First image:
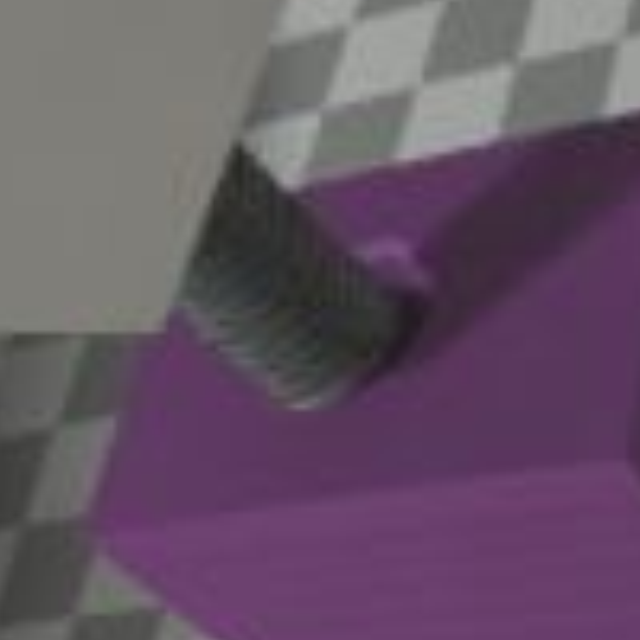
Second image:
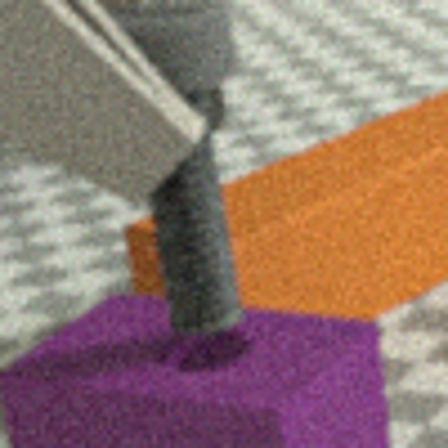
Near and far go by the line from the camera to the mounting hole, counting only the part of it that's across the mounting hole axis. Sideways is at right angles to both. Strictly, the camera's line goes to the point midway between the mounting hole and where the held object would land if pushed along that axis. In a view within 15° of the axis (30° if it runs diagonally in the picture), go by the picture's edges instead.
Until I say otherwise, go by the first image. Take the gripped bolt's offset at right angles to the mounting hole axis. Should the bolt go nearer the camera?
No
